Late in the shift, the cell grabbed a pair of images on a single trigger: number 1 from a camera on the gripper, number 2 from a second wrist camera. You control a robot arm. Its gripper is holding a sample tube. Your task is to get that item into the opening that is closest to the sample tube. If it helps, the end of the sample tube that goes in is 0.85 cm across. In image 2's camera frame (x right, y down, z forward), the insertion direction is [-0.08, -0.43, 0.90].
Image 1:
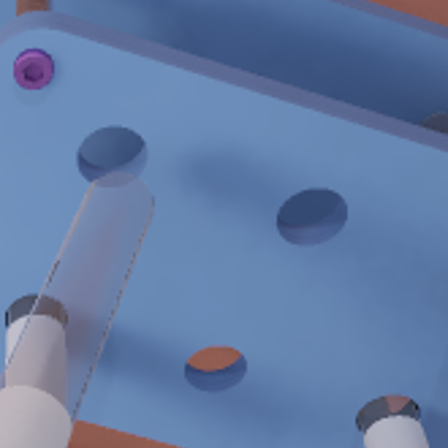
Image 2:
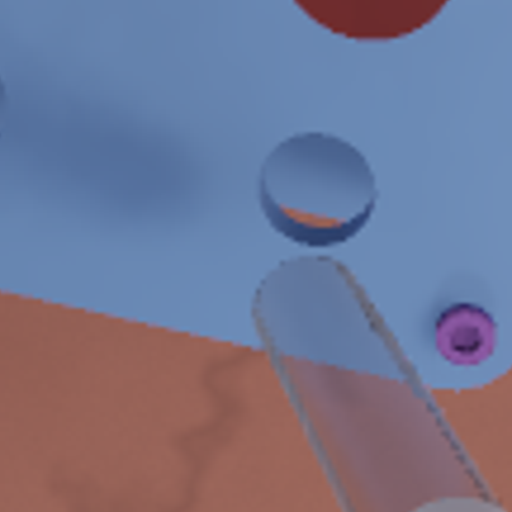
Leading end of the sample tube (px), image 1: [120, 200]
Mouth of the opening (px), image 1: [112, 157]
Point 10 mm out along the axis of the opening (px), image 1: [115, 199]
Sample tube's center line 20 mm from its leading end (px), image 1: [82, 293]
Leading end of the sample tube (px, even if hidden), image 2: [307, 305]
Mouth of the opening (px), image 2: [316, 190]
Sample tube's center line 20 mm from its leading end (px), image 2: [366, 412]
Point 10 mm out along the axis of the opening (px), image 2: [308, 229]
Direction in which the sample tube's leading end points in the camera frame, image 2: [-0.34, -0.43, 0.84]
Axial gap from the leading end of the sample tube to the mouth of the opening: 16 mm
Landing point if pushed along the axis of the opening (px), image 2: [321, 236]
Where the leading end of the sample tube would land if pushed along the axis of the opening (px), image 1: [115, 131]

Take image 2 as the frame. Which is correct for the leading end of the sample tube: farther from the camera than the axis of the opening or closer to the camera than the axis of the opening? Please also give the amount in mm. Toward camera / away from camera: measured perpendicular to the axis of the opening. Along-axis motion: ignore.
4 mm farther

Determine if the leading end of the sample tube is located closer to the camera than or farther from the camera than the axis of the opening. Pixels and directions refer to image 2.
Farther

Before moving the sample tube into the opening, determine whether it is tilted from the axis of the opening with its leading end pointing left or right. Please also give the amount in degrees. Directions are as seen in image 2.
14.8 degrees left

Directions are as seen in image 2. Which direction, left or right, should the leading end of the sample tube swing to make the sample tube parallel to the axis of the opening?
Right

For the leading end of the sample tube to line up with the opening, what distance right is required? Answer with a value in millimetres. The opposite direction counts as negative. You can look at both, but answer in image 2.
-1

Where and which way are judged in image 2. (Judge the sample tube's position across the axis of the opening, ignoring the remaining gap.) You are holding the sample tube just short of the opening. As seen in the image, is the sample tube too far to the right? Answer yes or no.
Yes
